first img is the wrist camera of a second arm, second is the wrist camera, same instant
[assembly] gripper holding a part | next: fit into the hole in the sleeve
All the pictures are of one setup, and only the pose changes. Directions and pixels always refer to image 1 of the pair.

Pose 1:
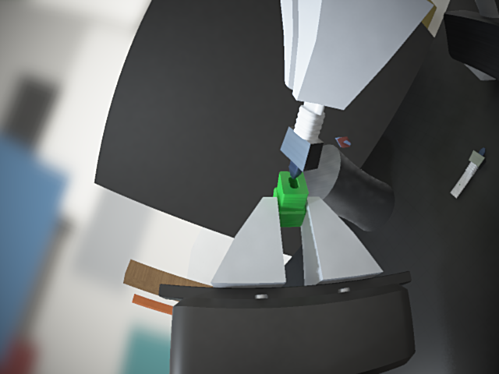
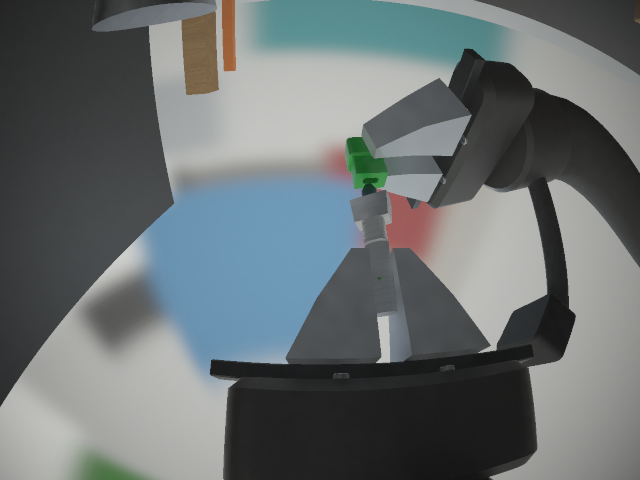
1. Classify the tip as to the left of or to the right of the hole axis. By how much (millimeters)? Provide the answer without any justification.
left, 0.9 mm
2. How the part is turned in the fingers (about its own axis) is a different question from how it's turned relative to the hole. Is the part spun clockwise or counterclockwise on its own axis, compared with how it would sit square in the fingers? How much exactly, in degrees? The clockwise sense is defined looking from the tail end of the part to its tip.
counterclockwise, 25°
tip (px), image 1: (292, 176)
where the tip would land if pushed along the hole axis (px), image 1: (292, 180)

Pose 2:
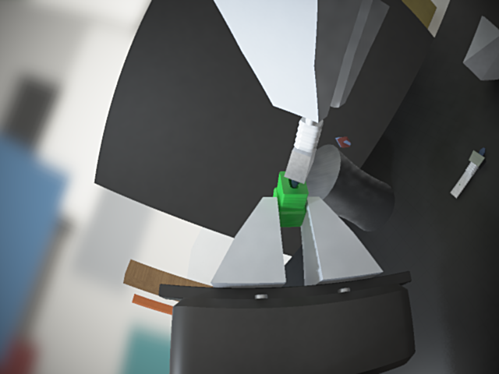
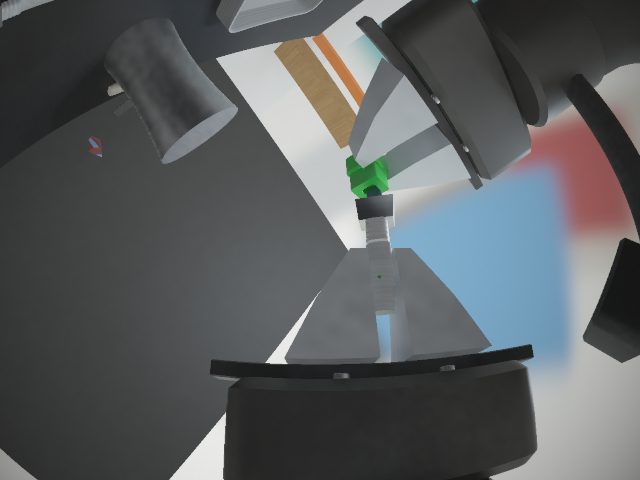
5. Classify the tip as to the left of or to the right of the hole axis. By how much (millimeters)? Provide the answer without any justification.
right, 0.9 mm
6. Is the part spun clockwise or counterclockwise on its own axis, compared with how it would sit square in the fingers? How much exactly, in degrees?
counterclockwise, 16°
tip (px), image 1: (294, 185)
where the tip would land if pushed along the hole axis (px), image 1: (294, 185)

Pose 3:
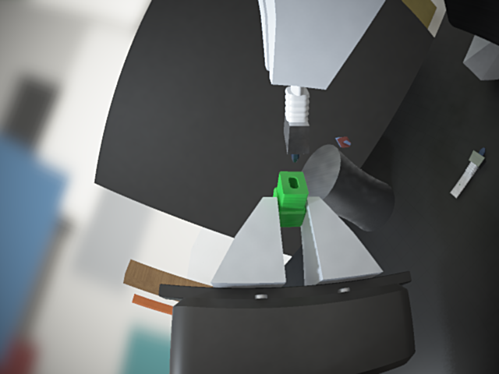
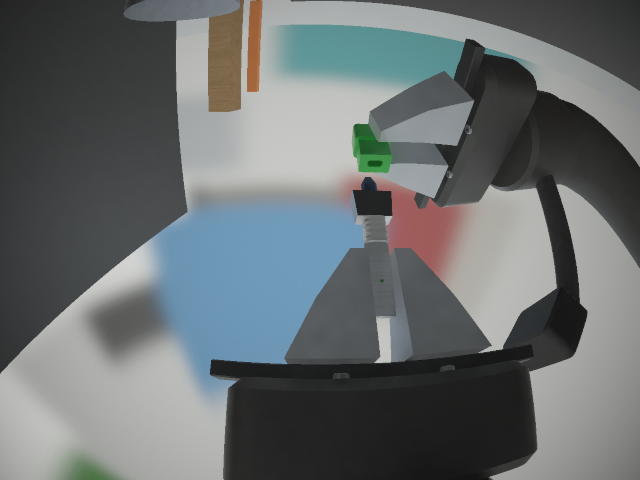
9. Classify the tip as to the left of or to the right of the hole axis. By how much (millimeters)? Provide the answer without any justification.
left, 1.6 mm
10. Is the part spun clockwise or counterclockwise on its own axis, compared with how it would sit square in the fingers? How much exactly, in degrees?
clockwise, 3°
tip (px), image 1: (294, 160)
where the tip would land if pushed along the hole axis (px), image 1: (291, 175)

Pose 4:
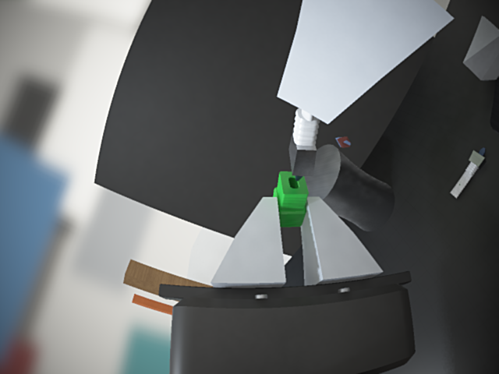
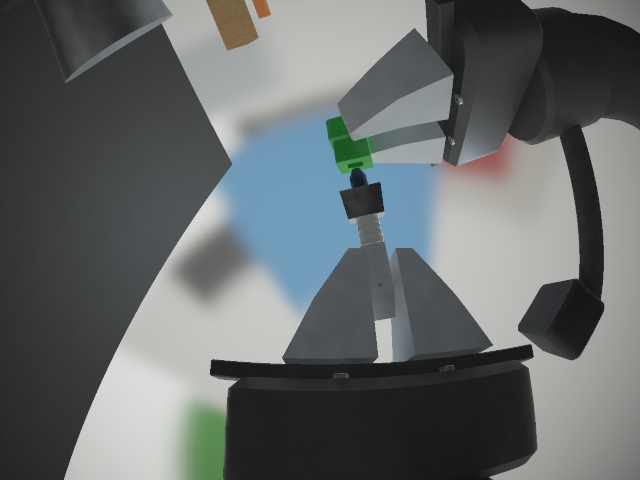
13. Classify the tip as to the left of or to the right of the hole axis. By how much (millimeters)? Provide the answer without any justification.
right, 1.3 mm
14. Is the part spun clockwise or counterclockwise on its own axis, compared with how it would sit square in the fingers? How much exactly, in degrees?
counterclockwise, 13°
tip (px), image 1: (297, 178)
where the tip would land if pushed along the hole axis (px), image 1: (296, 182)

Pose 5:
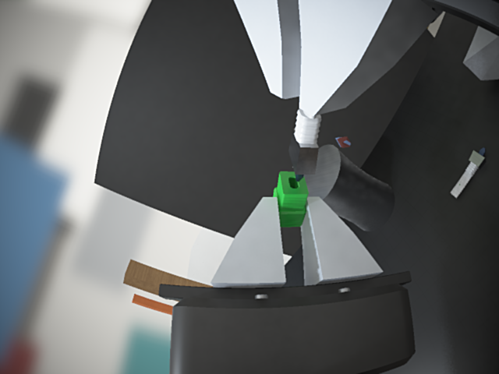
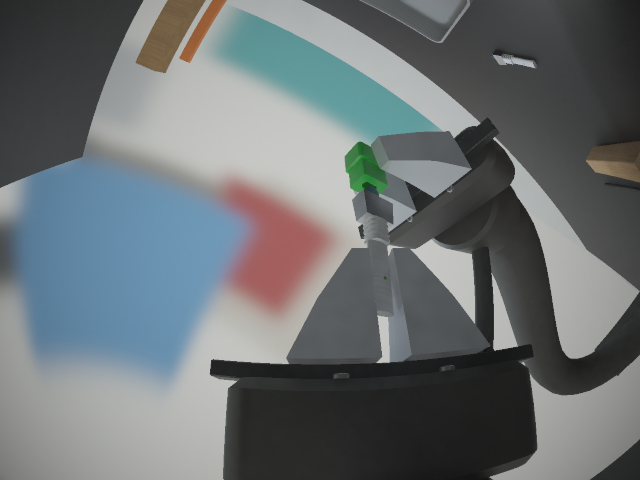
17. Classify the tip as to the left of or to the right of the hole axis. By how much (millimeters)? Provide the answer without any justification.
right, 1.5 mm
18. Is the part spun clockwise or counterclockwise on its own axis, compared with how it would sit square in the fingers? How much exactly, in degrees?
clockwise, 31°
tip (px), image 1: (297, 179)
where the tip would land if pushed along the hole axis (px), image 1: (297, 181)
